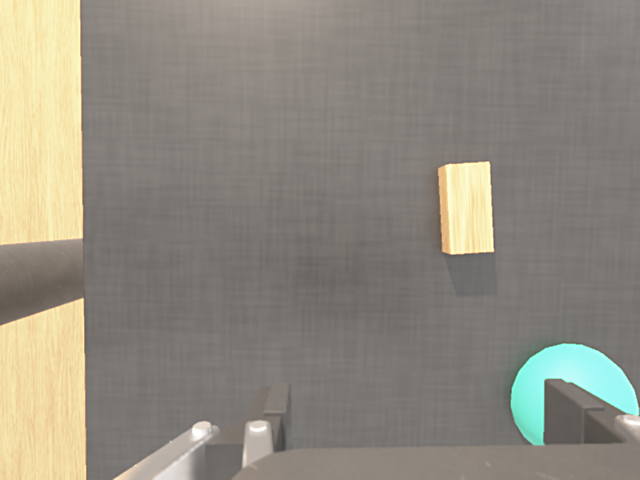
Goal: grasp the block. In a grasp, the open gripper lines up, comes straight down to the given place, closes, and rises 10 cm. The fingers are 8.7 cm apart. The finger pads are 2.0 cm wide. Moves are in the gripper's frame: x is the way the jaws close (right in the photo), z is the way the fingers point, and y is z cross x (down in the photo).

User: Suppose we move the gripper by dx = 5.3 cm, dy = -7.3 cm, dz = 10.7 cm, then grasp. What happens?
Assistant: It's held firmly, and lifts cleanly.
